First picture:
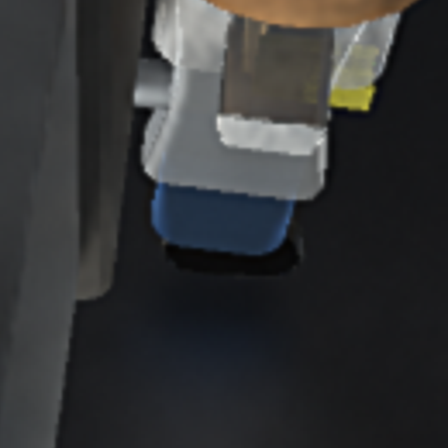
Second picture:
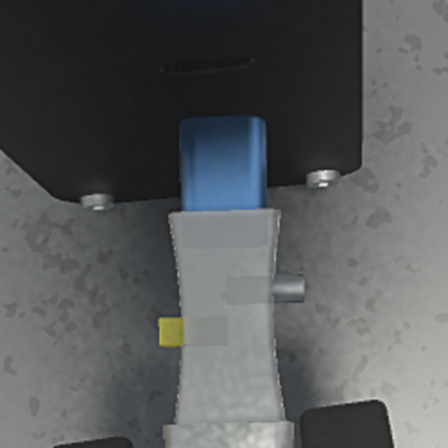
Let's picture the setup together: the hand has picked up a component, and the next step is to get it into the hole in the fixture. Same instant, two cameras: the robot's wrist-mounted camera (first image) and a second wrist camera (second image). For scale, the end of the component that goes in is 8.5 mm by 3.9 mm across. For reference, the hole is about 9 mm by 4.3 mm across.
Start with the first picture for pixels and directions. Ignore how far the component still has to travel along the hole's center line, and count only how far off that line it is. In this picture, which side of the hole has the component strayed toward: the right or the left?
It has strayed toward the left.
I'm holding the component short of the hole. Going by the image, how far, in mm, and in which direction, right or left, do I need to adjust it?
1.1 mm, right
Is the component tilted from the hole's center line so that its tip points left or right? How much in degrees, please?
3° left
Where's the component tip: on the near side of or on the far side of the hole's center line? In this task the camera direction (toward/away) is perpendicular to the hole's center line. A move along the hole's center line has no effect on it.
Near side
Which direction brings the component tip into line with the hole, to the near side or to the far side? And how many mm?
1.8 mm to the far side
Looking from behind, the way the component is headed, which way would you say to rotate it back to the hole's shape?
Counterclockwise.
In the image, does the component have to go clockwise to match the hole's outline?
No.
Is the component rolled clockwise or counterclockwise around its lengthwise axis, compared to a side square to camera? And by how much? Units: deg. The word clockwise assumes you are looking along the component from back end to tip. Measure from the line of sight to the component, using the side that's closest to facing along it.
7° counterclockwise
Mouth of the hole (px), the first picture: (233, 241)
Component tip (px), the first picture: (218, 223)
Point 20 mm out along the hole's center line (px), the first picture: (250, 92)
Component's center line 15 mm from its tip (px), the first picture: (245, 110)
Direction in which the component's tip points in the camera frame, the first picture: [-0.13, 0.56, 0.82]
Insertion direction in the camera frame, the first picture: [-0.07, 0.57, 0.82]
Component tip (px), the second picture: (222, 120)
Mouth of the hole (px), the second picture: (207, 66)
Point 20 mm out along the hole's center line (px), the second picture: (224, 266)
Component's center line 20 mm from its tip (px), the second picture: (227, 323)
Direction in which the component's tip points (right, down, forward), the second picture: [-0.03, -1.00, 0.00]
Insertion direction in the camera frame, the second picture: [-0.09, -1.00, 0.00]
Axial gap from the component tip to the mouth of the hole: 6.0 mm
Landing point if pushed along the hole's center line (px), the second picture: (216, 60)
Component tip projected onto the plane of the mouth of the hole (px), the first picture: (214, 265)
